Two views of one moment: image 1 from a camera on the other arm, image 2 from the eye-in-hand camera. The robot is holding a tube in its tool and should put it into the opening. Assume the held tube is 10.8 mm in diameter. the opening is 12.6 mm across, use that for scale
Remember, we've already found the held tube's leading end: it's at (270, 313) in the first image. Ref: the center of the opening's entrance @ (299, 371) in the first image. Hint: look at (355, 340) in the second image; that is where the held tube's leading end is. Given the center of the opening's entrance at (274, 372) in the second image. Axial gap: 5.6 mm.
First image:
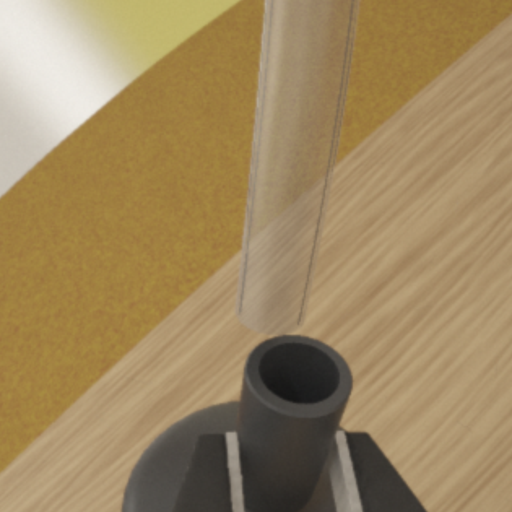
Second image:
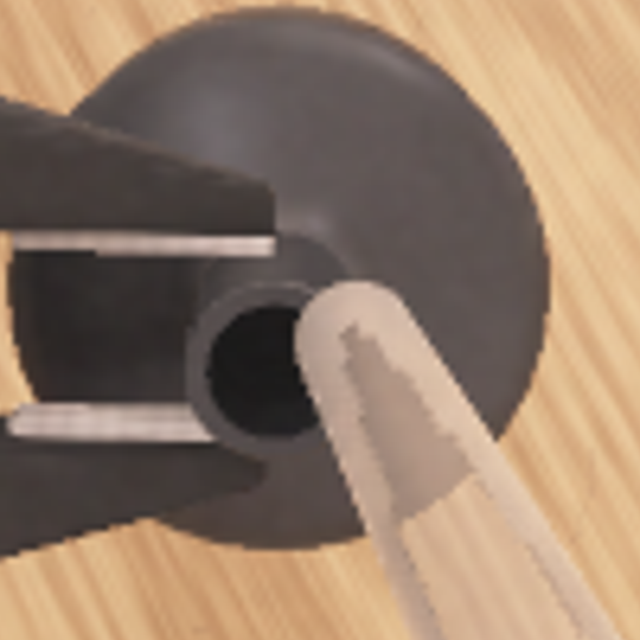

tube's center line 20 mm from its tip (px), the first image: (288, 193)
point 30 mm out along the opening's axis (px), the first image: (336, 199)
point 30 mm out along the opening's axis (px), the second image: (271, 451)
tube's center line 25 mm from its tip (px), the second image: (393, 413)
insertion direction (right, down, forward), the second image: [0.05, -0.33, 0.94]
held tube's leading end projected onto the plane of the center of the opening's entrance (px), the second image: (353, 328)
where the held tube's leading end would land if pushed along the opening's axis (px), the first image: (265, 339)

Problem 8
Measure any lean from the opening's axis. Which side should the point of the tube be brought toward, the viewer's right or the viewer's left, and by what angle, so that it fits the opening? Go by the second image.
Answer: The viewer's right, 5°

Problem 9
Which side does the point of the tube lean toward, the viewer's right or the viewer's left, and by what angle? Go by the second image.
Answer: The viewer's left, 5°

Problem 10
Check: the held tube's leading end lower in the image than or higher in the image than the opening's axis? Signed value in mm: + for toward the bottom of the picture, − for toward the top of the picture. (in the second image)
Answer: -4.2

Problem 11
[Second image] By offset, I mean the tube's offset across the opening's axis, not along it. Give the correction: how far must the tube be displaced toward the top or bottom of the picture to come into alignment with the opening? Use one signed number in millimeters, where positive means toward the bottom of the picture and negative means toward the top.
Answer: +4.2 mm

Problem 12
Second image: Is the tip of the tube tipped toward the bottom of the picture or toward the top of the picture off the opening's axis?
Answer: up

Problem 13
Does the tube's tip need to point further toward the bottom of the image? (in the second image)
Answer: Yes

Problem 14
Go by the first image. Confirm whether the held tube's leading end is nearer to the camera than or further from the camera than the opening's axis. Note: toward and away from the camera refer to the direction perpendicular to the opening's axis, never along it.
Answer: further

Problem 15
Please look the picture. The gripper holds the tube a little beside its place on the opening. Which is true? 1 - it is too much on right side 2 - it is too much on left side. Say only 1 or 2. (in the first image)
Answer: 2
